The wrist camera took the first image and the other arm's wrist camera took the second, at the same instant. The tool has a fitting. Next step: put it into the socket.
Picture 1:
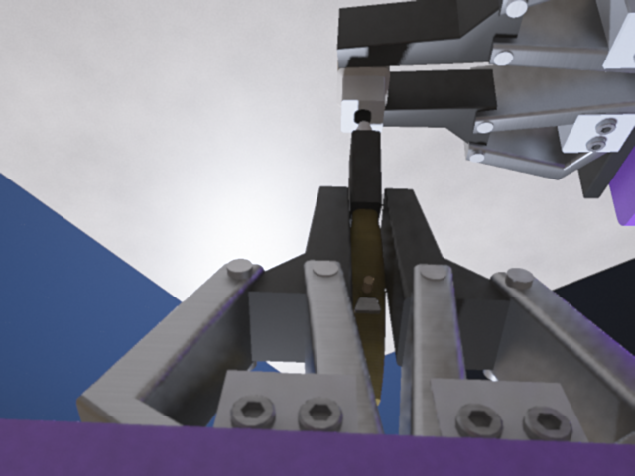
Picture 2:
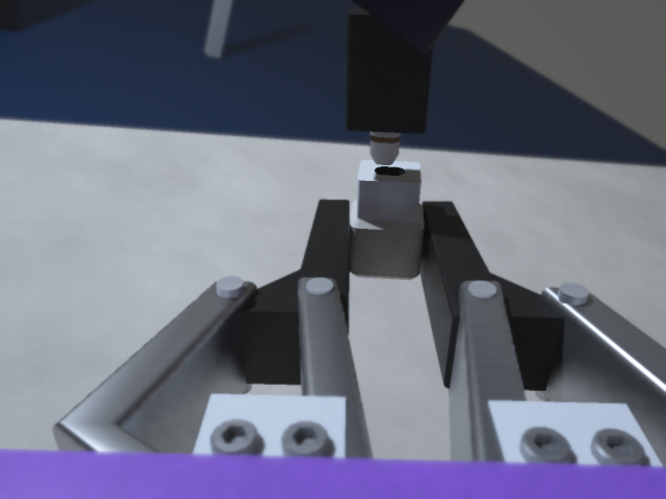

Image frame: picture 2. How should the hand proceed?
Shift the fitting 1.4 mm right. Then guide it straight in.
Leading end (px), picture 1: (364, 126)
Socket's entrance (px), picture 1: (362, 117)
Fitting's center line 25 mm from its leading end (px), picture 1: (364, 202)
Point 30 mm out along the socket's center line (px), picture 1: (362, 209)
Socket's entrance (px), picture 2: (389, 170)
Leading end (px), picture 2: (383, 162)
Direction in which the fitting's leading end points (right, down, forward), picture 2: [0.00, 0.86, 0.51]
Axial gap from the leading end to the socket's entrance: 2.1 mm
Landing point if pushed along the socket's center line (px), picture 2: (383, 171)
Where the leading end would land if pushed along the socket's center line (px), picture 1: (364, 120)
